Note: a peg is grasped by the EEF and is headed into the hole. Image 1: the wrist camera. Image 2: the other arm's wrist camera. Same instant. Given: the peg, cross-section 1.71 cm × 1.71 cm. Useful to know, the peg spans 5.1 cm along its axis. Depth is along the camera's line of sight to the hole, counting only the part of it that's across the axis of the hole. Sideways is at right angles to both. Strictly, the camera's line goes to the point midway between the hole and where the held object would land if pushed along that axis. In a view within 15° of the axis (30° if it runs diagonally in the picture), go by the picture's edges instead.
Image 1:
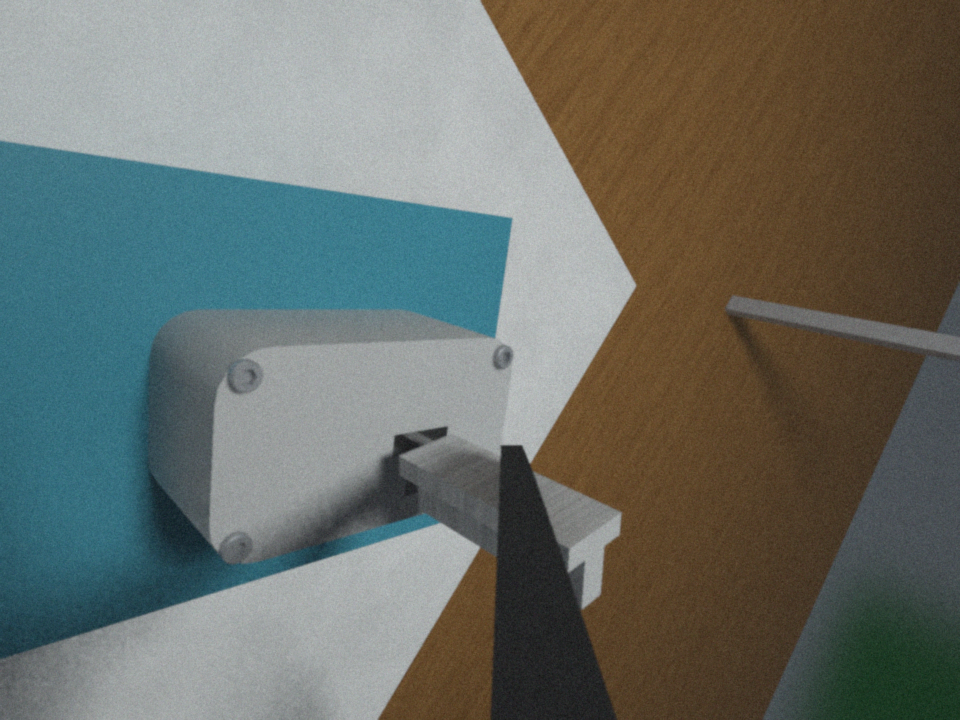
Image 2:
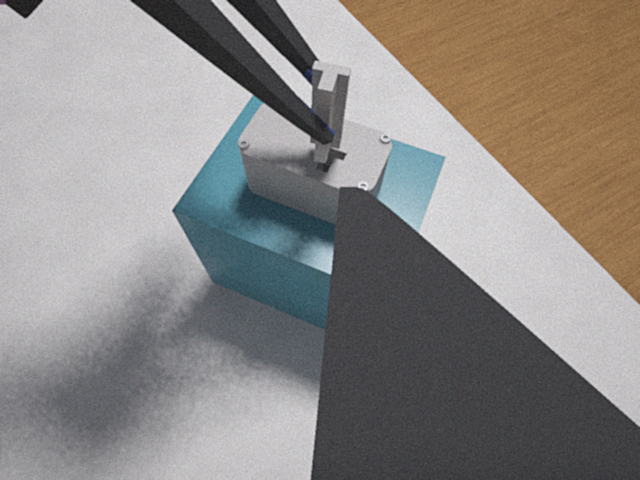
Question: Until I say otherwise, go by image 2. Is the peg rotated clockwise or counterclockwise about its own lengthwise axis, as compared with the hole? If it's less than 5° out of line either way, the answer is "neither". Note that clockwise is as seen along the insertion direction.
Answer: counterclockwise

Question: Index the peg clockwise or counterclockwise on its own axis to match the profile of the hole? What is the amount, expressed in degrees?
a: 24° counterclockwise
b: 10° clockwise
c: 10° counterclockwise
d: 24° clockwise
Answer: b

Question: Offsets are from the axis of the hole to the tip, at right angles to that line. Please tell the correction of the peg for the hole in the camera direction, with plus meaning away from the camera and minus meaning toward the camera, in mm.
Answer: -1 mm

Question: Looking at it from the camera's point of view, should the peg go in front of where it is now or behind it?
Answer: front

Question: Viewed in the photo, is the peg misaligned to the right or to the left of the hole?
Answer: Left

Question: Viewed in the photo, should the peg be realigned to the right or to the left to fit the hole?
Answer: Right

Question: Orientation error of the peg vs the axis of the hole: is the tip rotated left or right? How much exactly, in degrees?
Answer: 2° left

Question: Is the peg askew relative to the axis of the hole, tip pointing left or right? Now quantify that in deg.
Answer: 2° left
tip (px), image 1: (427, 474)
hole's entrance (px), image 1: (418, 462)
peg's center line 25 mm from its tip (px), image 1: (499, 514)
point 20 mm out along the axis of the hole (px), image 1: (469, 492)
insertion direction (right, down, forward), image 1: [-0.68, -0.25, 0.69]
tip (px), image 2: (323, 150)
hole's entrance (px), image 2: (327, 159)
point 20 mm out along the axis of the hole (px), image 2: (328, 135)
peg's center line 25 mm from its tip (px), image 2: (325, 118)
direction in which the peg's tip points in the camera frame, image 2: [-0.05, 0.47, 0.88]
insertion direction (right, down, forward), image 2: [-0.02, 0.47, 0.89]
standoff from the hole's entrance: 7 mm
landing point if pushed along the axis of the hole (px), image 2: (323, 158)
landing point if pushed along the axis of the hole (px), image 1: (410, 464)

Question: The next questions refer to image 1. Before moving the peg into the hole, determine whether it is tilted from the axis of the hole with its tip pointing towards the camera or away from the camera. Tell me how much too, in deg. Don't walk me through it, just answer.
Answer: 1° towards

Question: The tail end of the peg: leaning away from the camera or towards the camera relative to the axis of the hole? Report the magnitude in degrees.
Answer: 1° away
